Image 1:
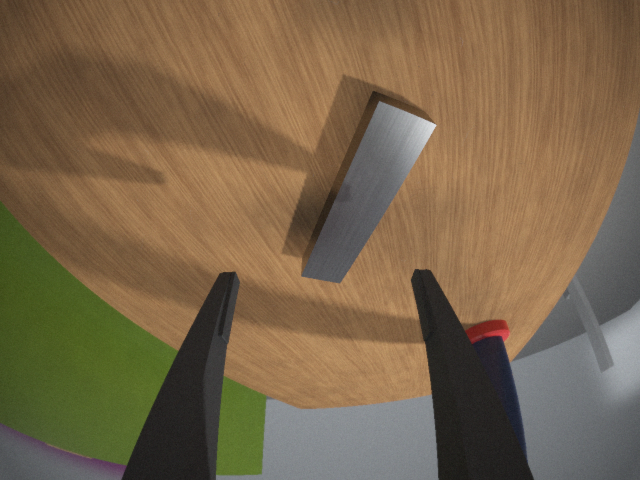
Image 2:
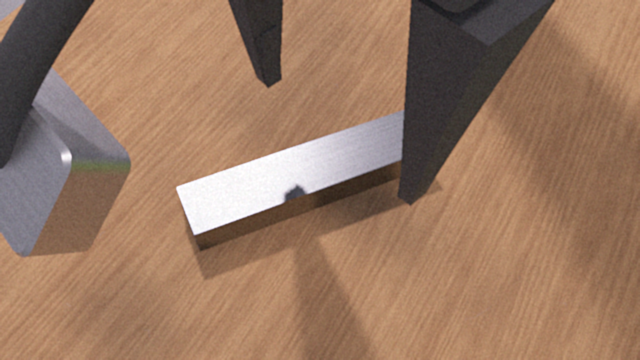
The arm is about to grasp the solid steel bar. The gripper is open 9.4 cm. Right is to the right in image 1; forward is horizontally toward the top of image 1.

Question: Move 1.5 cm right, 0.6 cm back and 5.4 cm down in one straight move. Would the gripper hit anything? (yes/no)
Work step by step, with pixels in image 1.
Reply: Path of the gripper's tip: [325, 276] to [345, 216]
Height above the table: 6.3 cm to 1.0 cm
Nothing is in the way.
Answer: no

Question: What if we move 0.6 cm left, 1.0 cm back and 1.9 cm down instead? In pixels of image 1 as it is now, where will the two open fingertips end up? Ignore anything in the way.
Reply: [238, 260] and [393, 258]

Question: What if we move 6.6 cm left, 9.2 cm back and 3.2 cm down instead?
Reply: [199, 304] and [300, 307]

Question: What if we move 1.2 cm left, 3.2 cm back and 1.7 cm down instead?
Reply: [236, 283] and [377, 282]

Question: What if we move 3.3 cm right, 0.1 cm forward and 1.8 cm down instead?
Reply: [300, 250] and [456, 247]
